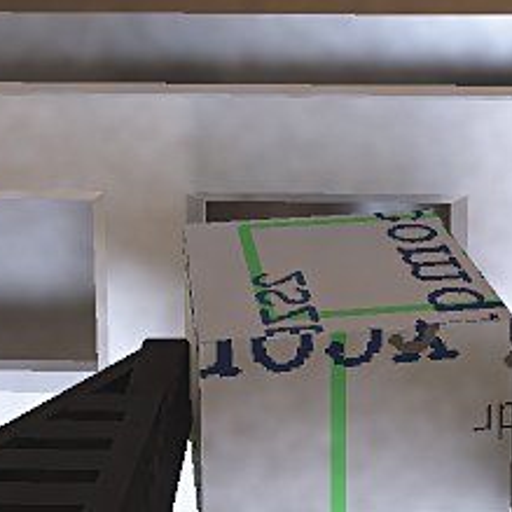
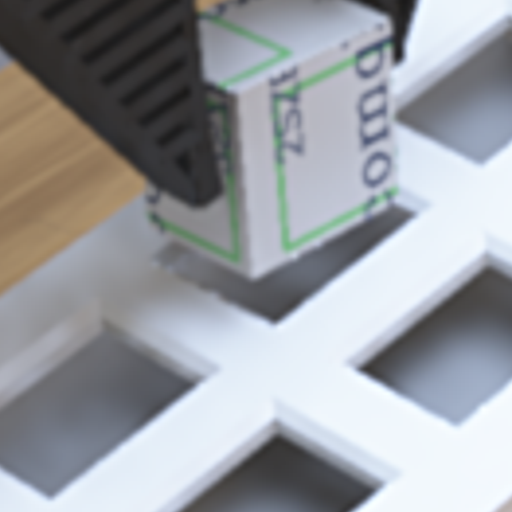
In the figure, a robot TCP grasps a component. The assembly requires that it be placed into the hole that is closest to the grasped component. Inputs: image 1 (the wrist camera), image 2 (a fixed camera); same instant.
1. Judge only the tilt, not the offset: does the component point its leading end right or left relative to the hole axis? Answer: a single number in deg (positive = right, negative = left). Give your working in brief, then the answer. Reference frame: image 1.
Leading end at (310, 306)
30 mm back along its center line: (354, 425)
If it were straight, that would be at (301, 441)
The difference has a component of 52.0 px right
At about 9.57 px/mm, that's 52.0 / 9.57 = 5.4 mm
Its rear end leans asin(5.4 / 30) = 10° that way, so its leading end points left
Answer: -10
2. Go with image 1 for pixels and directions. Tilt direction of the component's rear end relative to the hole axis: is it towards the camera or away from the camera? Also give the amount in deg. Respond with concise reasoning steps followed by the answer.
Leading end at (310, 306)
30 mm back along its center line: (354, 425)
If it were straight, that would be at (301, 441)
The difference has a component of 15.8 px towards the camera
At about 8.74 px/mm, that's 15.8 / 8.74 = 1.8 mm
Its rear end leans asin(1.8 / 30) = 3° that way, so its leading end points away from the camera
Answer: towards, 3°
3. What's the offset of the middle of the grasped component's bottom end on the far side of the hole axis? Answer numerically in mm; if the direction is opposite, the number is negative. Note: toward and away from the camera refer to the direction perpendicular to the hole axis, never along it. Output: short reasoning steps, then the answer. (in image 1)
Image 1: leading end at (310, 306), hole at (326, 296)
Image 2: leading end at (275, 214), hole at (292, 231)
Let g be the gap along the axis, d the offset away from image 1's camera, and s the offset to the right in image 1
s ≈ -2.0 mm
In image 1 it looks 1.3 mm out along the axis: 0.44 g + 0.9 d + 0.01 s = 1.3
In image 2 it looks 3.2 mm out along the axis: 0.77 g - 0.53 d + 0.36 s = 3.2
Solving: g = 4.6 mm, d = -0.8 mm
Answer: -0.8
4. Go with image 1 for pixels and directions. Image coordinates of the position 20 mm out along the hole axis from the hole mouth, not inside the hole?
(323, 375)
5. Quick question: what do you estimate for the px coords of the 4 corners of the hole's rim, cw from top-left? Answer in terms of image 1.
(201, 206), (452, 209), (448, 384), (203, 381)
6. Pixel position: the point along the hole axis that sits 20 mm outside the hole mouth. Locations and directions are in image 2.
(272, 136)
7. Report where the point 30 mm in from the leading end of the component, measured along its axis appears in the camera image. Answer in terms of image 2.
(262, 50)
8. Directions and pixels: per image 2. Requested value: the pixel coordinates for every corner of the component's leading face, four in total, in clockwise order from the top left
(148, 227), (296, 152), (399, 201), (252, 280)
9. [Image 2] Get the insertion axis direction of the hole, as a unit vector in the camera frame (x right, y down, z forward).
[0.05, 0.72, 0.69]
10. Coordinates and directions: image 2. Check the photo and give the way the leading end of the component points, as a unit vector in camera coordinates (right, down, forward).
[-0.02, 0.84, 0.55]
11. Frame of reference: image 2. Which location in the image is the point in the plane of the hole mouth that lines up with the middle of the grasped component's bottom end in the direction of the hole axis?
(279, 235)
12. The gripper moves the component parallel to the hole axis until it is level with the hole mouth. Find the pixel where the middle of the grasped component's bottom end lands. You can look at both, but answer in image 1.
(311, 290)
